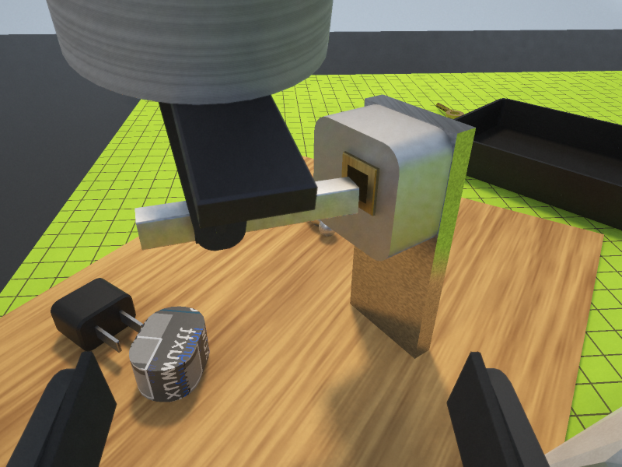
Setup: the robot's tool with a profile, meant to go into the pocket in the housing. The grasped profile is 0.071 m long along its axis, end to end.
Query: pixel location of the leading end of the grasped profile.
[352, 194]
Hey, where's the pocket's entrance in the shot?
[356, 184]
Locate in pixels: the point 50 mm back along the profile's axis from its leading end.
[208, 217]
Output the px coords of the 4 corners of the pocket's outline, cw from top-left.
[347, 164], [368, 175], [365, 203], [346, 191]
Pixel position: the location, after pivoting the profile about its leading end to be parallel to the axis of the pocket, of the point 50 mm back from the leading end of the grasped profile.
[223, 240]
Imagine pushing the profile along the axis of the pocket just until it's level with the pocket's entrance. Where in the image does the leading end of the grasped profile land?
[356, 193]
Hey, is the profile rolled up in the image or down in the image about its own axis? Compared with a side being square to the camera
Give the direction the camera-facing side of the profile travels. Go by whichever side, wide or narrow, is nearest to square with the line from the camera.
down
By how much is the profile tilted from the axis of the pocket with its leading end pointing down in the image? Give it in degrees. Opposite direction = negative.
9.5
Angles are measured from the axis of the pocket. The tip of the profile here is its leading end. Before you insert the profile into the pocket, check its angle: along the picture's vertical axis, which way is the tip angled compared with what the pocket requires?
Down
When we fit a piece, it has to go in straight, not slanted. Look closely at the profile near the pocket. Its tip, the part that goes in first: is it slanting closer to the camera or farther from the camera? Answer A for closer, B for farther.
A
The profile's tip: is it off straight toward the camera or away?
Toward, by 13.8°.
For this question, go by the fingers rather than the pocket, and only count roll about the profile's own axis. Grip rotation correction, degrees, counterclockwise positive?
-15.1°
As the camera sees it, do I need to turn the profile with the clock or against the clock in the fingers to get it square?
with
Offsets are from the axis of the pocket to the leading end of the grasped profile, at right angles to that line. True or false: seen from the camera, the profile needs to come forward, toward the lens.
True
